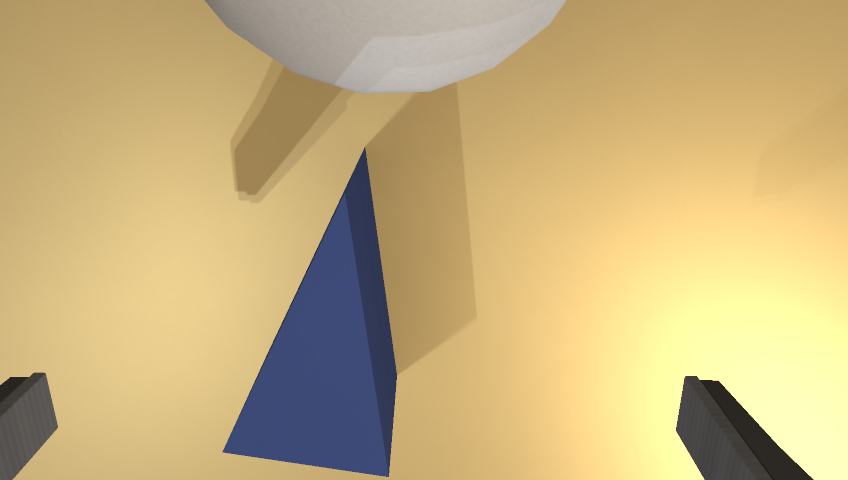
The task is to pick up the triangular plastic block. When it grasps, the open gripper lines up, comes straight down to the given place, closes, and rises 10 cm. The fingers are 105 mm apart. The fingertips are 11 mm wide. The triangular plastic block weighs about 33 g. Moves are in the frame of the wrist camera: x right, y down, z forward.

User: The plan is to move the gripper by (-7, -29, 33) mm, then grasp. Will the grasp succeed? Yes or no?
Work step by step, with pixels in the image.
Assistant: Open fingertips: (108, 231) and (587, 233)
Their height above the table: 11 mm
Way in: clear.
The fingers overlap it by 27 mm from their tips.
Width at the pads: 12 mm
Once gripped, the pads press on it about 15° from head-on.
Weight: about 33 g
Center of mass: (331, 335), 21 mm horizontally from the middle of where it's gripped
The pads can hold that.
Answer: Yes
